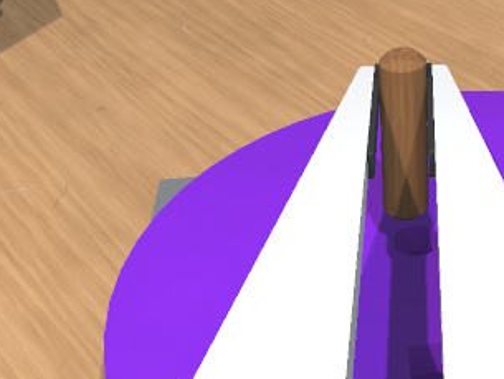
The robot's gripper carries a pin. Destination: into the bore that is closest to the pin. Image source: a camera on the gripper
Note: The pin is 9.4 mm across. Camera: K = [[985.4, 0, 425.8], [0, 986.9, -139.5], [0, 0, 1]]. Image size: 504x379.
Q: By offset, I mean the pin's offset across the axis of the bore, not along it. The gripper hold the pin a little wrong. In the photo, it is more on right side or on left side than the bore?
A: Left side
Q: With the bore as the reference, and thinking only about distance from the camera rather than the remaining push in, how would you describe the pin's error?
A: Further from the camera than the target
